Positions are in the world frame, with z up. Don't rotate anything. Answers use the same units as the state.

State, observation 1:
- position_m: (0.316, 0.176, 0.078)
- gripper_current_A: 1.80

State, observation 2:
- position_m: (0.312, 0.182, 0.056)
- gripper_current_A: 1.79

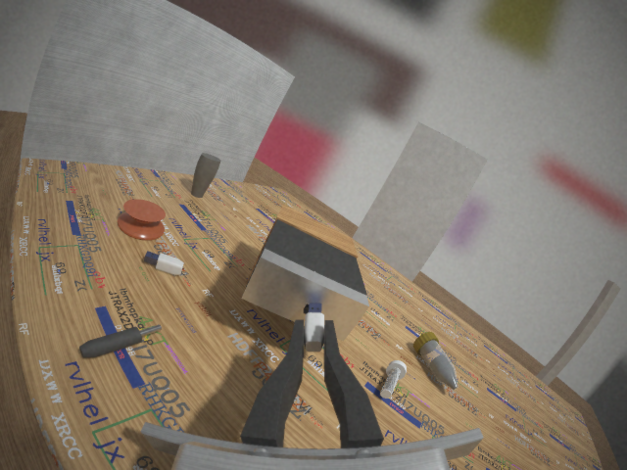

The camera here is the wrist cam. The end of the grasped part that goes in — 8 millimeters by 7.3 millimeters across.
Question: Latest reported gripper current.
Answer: 1.79 A
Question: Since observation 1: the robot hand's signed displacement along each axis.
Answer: (-0.004, 0.006, -0.022)
